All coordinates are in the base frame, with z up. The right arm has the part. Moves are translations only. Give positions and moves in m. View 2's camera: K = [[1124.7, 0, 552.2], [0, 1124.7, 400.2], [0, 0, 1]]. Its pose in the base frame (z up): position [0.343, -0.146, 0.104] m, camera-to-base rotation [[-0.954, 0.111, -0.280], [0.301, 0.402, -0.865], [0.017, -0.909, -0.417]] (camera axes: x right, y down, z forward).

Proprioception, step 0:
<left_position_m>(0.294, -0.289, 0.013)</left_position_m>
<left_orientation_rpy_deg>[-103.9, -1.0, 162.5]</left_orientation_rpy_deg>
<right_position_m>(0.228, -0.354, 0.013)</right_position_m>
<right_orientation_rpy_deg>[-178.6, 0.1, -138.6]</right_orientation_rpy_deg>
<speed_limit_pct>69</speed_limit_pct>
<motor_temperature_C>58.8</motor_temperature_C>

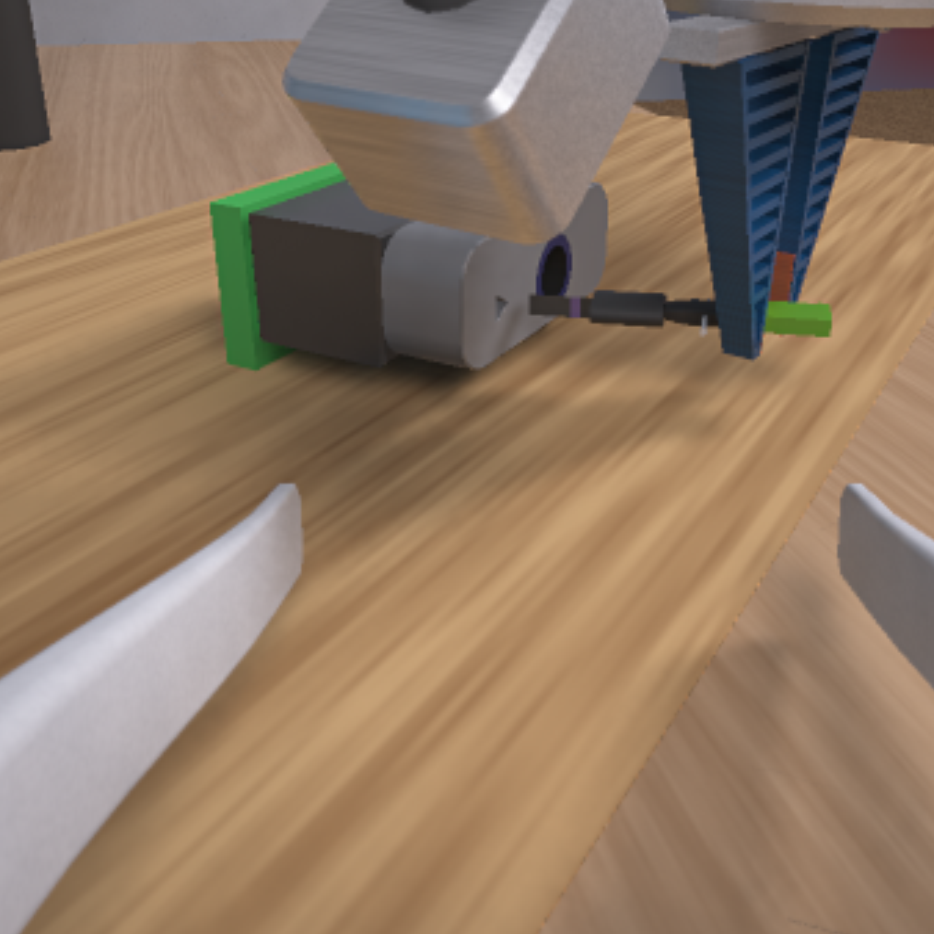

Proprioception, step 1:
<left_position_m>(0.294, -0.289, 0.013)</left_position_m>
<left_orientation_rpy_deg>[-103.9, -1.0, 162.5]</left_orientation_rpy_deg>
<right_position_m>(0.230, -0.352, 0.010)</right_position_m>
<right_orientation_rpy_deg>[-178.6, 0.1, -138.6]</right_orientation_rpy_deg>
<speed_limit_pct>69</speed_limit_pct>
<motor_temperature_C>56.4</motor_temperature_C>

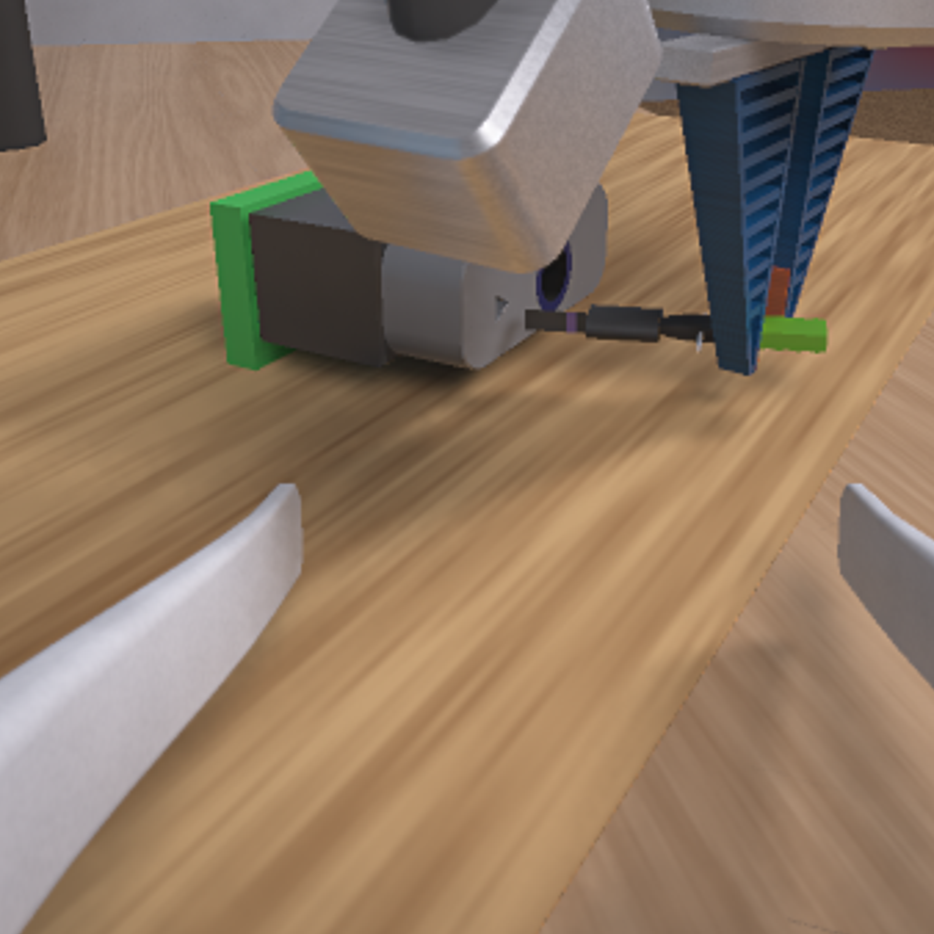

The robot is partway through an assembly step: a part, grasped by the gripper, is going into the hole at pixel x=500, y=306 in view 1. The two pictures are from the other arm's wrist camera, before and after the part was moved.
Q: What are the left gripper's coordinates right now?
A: (0.294, -0.289, 0.013)
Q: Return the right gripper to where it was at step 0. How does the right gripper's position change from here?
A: (-0.002, -0.002, 0.003)
